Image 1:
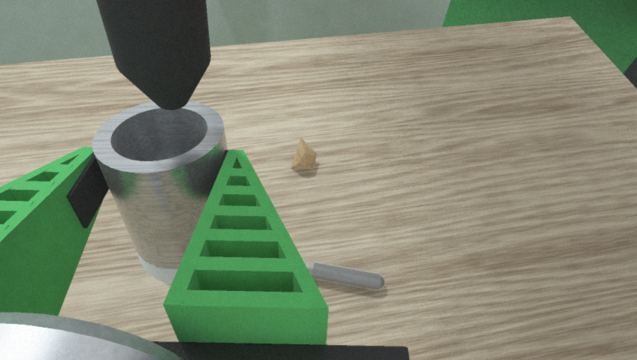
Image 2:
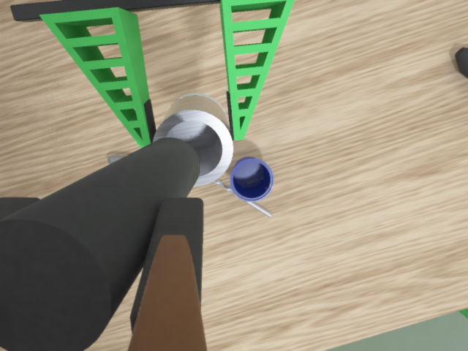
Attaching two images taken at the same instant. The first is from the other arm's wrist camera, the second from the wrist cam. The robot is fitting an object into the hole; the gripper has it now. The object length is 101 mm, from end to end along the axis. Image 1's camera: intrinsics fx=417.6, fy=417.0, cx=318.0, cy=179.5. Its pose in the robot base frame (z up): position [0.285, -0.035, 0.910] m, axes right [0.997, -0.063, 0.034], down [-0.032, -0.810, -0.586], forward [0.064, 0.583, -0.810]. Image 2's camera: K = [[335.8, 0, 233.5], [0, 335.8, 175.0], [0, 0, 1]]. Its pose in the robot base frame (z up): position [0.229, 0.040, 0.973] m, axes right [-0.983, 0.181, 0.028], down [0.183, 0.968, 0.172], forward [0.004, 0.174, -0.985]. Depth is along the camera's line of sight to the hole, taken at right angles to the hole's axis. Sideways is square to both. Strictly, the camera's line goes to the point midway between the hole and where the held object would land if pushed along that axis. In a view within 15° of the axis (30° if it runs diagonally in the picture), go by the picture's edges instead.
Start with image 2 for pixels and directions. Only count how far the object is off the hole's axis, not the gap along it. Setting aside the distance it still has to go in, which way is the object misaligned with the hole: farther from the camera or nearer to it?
Farther
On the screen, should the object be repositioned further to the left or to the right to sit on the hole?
It should be repositioned further to the right.
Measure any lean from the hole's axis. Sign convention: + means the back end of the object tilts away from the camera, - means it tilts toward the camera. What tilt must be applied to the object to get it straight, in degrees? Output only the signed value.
+6
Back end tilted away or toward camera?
toward
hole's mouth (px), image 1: [160, 132]
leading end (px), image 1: [172, 99]
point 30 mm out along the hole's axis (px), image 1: [132, 33]
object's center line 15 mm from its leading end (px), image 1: [163, 53]
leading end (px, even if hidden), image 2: [178, 159]
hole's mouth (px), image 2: [193, 149]
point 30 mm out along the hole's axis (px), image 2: [189, 173]
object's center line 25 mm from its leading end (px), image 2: [164, 173]
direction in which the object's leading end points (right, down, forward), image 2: [0.05, -0.24, 0.97]
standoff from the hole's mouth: 11.2 mm
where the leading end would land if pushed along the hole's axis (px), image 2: [180, 151]
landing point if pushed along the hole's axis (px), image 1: [180, 132]
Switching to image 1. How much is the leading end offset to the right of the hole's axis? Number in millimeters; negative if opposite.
5.5
